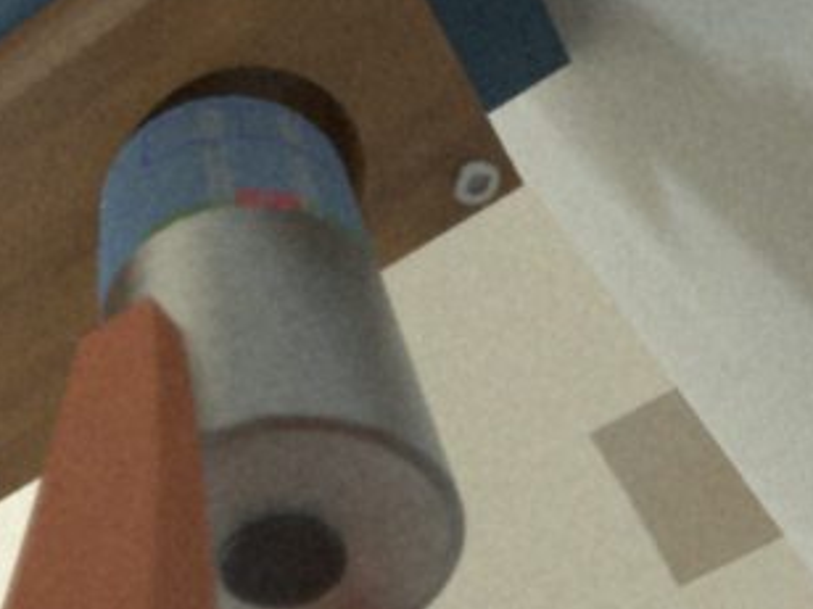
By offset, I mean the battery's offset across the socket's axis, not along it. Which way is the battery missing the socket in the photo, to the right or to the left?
It's missing it to the left.

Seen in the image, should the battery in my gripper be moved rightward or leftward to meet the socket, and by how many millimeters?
Rightward, 3.3 mm

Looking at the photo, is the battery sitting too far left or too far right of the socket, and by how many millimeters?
Too far left, 3.3 mm

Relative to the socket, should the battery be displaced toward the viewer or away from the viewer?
Toward the viewer

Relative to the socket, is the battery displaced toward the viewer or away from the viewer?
Away from the viewer

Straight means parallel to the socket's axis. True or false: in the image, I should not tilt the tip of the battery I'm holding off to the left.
False
